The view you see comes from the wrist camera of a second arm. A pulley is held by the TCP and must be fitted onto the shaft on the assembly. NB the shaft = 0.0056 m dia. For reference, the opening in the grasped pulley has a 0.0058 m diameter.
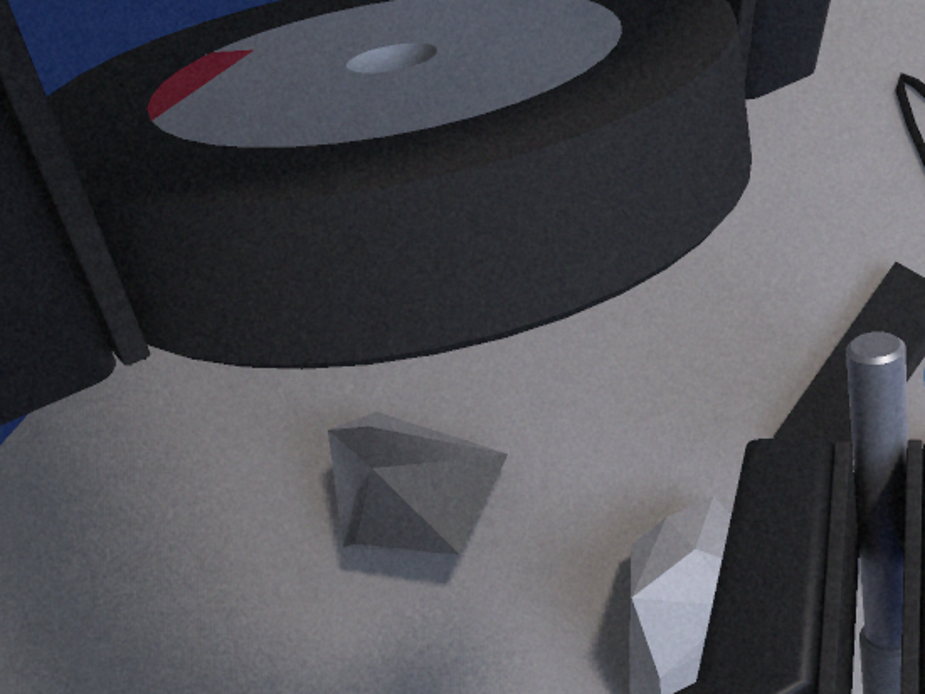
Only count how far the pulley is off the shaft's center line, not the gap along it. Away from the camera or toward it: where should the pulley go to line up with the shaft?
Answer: Away from it
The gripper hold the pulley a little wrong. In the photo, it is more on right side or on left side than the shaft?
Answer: Left side
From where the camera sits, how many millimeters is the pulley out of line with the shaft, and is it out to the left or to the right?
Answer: 33.0 mm, to the left
